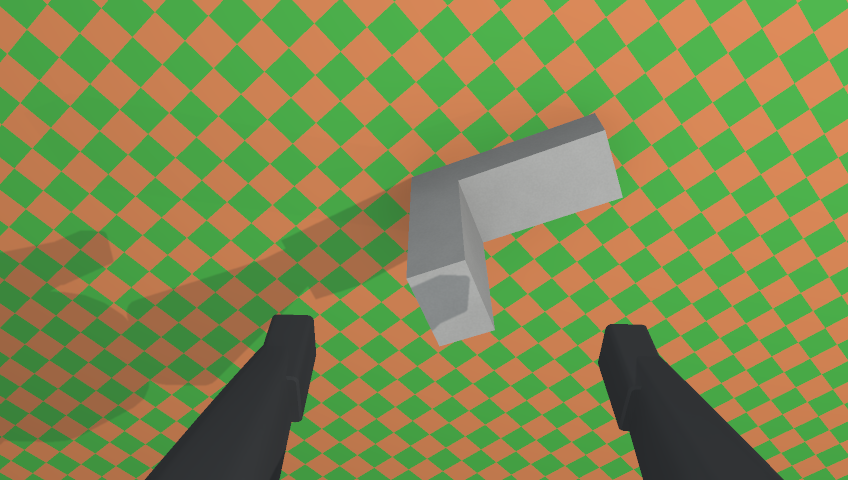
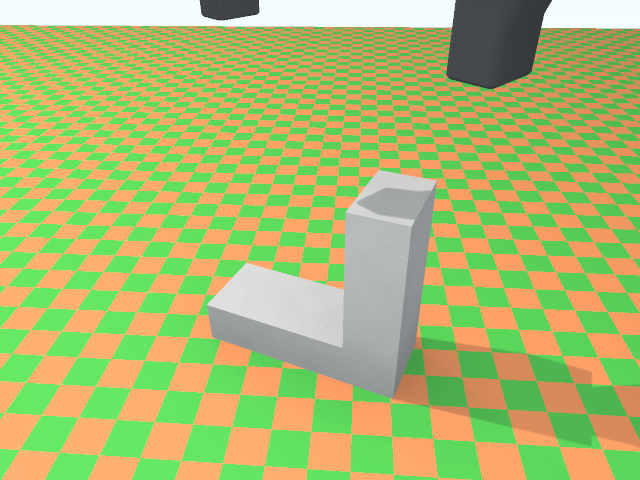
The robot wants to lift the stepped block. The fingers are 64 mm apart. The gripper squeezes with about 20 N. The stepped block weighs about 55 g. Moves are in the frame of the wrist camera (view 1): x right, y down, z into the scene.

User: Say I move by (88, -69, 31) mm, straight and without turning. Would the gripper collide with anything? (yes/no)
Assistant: no

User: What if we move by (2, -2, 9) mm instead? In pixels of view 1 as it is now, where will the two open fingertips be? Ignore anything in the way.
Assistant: (330, 320) and (599, 328)

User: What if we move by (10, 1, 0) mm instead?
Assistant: (359, 342) and (645, 350)

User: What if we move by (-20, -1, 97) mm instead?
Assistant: (304, 295) and (476, 300)

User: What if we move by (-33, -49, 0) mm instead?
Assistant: (166, 117) and (453, 126)
